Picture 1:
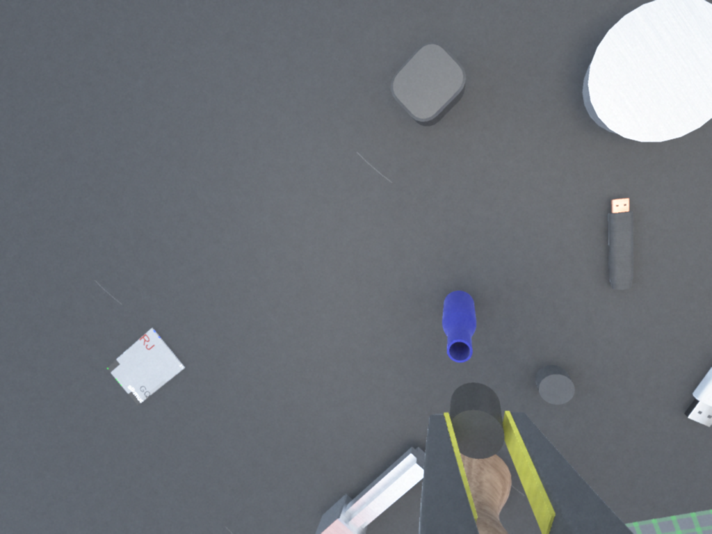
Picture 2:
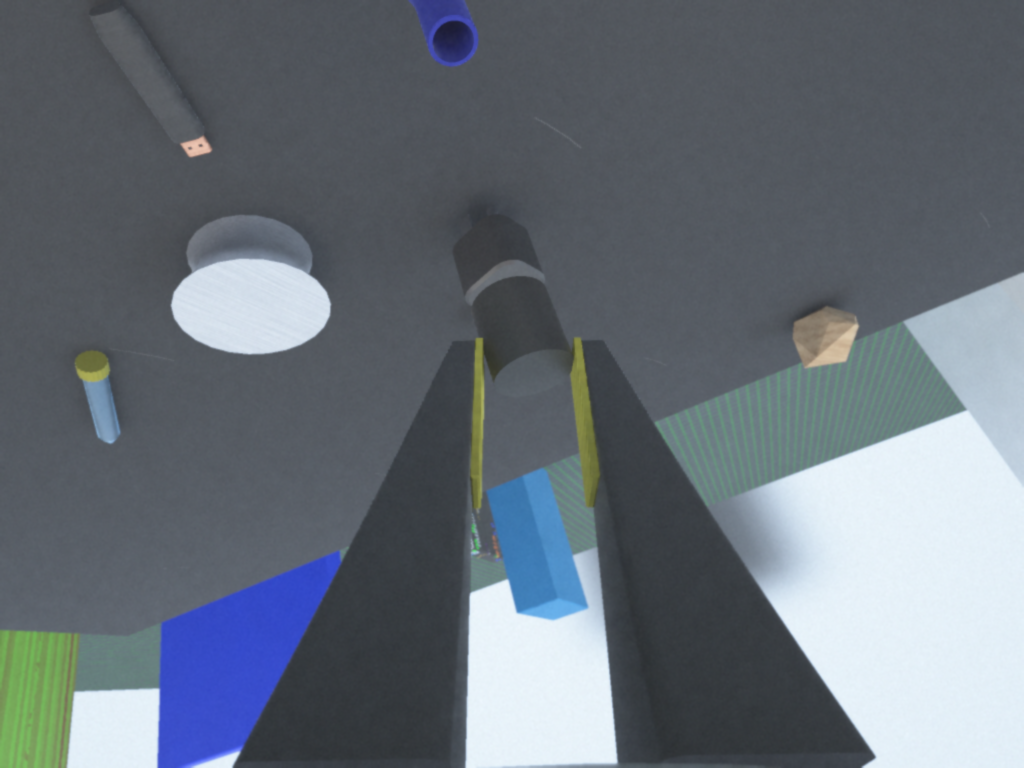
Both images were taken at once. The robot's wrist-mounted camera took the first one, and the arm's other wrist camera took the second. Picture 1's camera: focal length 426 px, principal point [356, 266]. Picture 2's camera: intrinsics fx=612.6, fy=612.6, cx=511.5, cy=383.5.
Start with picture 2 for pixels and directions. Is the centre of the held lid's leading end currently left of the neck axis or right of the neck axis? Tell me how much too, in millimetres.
left, 6.4 mm
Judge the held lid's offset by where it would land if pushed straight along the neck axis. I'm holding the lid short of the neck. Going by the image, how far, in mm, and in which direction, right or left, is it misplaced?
6.4 mm, left
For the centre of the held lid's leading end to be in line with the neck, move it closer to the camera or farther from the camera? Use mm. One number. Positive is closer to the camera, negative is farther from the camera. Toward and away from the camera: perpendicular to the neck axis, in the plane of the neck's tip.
10.4
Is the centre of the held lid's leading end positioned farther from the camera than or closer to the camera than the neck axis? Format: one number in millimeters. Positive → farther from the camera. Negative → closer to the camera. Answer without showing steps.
10.4
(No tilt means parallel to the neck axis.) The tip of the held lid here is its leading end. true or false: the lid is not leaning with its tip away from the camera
true
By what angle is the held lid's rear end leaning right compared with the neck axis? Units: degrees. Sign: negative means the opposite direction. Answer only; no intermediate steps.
1
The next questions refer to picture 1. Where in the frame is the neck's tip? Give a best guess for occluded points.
[459, 351]
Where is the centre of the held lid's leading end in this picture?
[475, 404]
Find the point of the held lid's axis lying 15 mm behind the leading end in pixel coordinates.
[475, 432]
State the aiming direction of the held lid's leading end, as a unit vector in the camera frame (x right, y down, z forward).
[0.25, -0.21, 0.95]
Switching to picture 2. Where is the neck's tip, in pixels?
[453, 42]
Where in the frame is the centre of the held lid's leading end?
[508, 301]
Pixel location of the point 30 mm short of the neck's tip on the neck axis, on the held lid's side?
[484, 127]
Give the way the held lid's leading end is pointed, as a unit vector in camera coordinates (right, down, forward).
[-0.28, -0.84, 0.47]
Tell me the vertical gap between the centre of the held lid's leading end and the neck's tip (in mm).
64.2 mm
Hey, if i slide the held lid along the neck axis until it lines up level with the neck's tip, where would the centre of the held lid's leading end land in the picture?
[441, 93]
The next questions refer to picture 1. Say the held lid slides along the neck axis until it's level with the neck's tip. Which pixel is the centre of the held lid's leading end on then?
[469, 327]
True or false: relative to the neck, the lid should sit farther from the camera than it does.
True
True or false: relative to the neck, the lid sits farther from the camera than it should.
False
